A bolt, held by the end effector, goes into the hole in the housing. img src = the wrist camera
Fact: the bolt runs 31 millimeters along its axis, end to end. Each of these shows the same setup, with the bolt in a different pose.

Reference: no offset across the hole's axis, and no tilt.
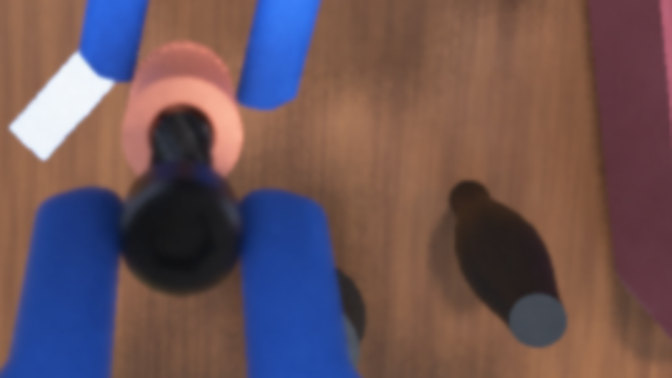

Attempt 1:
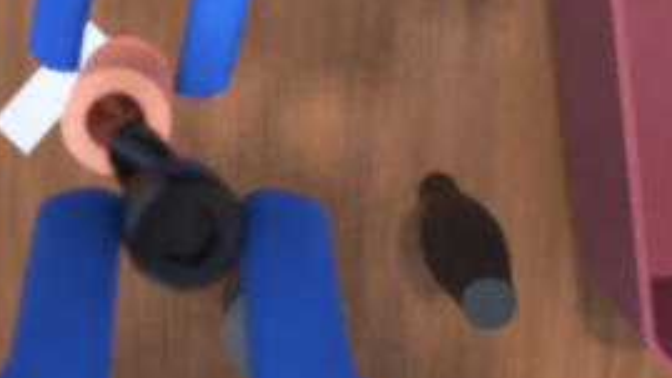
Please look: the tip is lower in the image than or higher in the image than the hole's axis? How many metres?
0.0001 m higher

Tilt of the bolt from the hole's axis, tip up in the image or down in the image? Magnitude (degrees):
2.8° down

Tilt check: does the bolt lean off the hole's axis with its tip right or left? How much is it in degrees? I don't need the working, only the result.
9.9° left

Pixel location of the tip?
(134, 149)

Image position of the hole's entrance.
(115, 122)

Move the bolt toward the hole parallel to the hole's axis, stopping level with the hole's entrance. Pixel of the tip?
(139, 121)

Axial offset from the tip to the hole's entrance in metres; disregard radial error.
Hard to tell when looking along the axis: about 0.0090 to 0.0220 m. A side view would settle it.

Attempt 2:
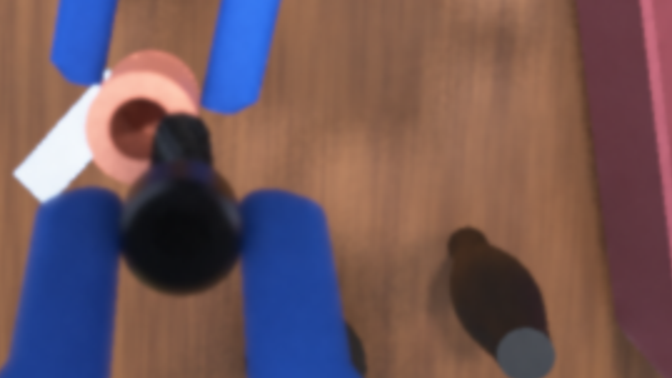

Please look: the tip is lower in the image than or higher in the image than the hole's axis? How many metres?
0.0002 m higher

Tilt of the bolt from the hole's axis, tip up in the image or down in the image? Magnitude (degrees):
3.7° up

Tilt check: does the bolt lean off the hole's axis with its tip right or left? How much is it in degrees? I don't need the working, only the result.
1.2° left

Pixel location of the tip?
(181, 138)

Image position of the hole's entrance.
(140, 129)

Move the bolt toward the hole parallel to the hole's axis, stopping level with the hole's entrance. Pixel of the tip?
(183, 127)

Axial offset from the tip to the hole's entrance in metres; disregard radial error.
Hard to tell when looking along the axis: about 0.0030 to 0.0160 m. A side view would settle it.

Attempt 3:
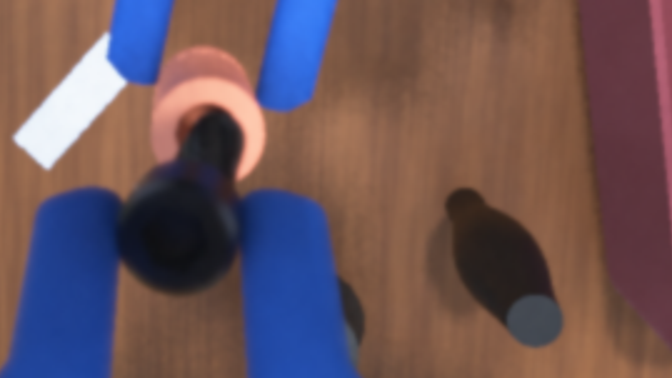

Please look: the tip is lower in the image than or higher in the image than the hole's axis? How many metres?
0.0014 m higher

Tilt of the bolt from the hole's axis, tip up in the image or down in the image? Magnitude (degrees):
0.8° up

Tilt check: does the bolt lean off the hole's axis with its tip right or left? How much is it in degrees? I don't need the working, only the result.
8.2° right

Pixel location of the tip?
(217, 139)

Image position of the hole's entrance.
(207, 134)

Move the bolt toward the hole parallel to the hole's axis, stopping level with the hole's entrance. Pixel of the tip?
(215, 122)

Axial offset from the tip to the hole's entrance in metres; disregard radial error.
Hard to tell when looking along the axis: about 0.0040 to 0.0170 m. A side view would settle it.

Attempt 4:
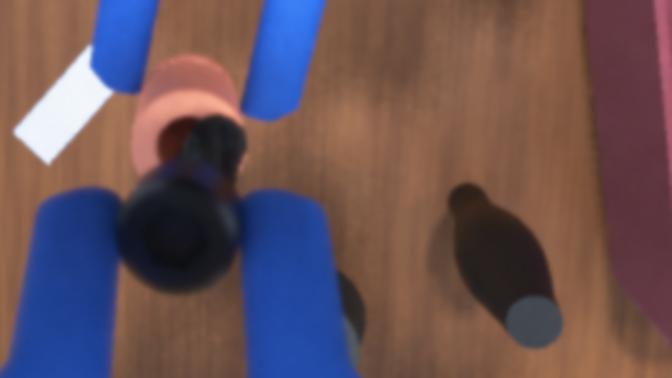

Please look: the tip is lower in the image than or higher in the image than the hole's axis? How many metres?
0.0021 m higher

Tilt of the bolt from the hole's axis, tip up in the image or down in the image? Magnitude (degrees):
0.4° down

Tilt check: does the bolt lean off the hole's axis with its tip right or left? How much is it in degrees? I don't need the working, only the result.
7.9° right

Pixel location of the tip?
(218, 140)

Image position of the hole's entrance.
(188, 147)

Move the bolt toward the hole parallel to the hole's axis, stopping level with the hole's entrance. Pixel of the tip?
(217, 128)

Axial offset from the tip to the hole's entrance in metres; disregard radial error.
Hard to tell when looking along the axis: about 0.0020 to 0.0140 m. A side view would settle it.
